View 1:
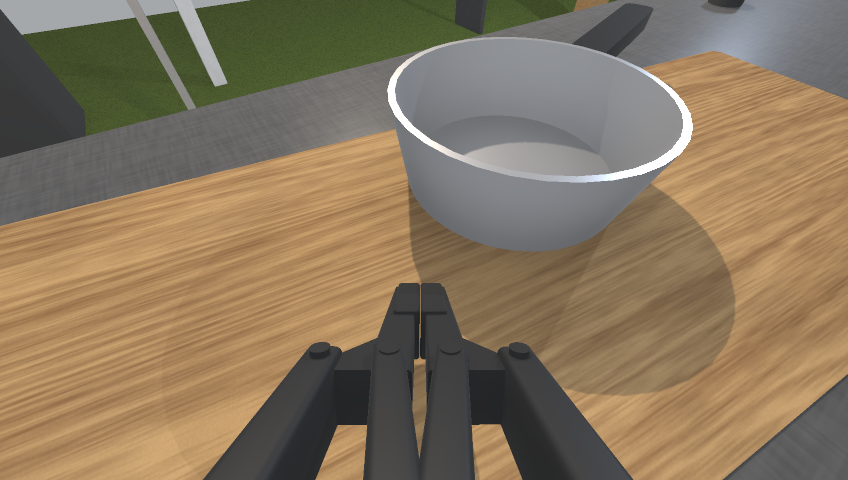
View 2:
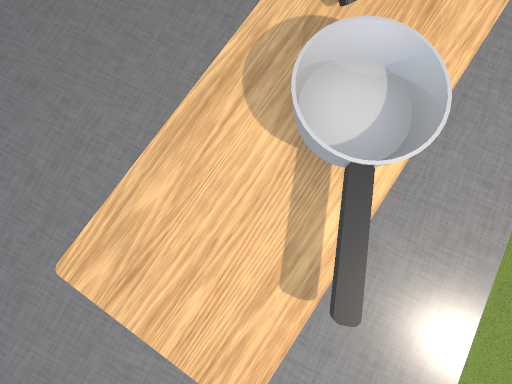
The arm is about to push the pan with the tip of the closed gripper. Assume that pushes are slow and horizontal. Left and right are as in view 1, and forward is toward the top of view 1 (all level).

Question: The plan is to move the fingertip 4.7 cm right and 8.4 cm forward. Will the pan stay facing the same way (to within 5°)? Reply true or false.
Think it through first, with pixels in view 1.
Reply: The push goes from [420, 303] to [508, 164].
In view 1, it goes mostly up.
The center of mass is at [524, 137].
The push's line passes through the center of mass.
Pushing up, through the center of mass, slides it with almost no turn.
Answer: true

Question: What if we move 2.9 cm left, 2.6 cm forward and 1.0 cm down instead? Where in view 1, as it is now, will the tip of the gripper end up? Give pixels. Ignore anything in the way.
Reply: [355, 262]
